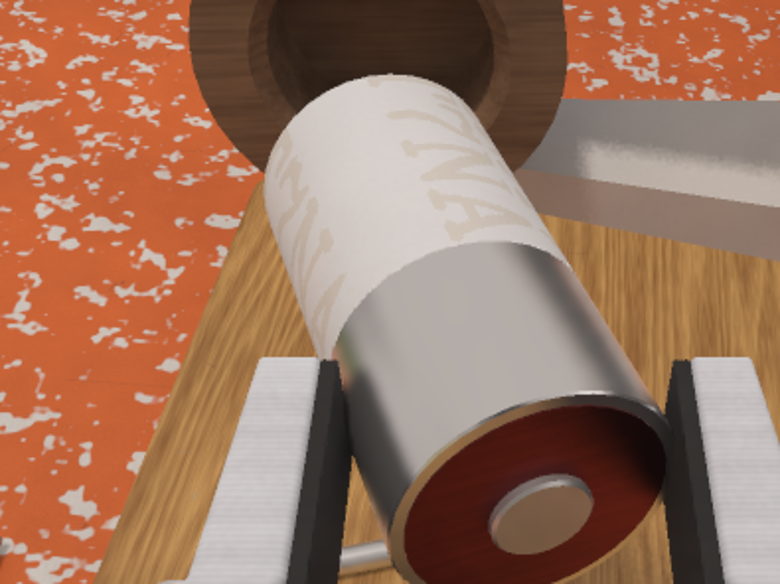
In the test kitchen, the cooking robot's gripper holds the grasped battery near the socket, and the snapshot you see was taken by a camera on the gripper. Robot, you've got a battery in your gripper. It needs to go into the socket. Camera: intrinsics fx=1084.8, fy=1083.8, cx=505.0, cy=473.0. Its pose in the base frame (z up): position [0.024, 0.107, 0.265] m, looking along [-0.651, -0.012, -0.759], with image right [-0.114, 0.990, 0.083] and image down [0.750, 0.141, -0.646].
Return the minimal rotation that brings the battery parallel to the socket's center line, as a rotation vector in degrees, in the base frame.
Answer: [-1, 4, -18]
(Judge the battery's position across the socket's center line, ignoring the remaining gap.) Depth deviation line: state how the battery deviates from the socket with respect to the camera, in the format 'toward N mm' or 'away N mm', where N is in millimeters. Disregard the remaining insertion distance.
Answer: away 3.8 mm
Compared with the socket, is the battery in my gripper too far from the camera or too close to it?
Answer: It's too far from the camera.
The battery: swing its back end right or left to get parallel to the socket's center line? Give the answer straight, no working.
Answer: left
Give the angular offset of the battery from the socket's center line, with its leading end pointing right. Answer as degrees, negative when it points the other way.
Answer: -17.5
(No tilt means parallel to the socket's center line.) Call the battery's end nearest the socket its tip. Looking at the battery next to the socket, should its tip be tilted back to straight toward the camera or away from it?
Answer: Its tip should be tilted back toward the camera.
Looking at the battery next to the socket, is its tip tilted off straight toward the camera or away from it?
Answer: Its tip is tilted off away from the camera.
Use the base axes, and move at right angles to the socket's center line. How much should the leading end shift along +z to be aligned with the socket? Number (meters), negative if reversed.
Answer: 0.0038
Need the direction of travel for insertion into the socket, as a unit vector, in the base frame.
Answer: [-0.99, -0.15, 0.04]
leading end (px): (379, 182)
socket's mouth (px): (380, 66)
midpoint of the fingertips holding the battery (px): (505, 406)
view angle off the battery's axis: 35.8°
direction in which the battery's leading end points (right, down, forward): [-0.34, -0.71, 0.61]
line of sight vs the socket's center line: 31.7°
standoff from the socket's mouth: 0.0170 m
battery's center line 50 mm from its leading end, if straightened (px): (353, 554)
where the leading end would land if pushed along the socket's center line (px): (385, 95)
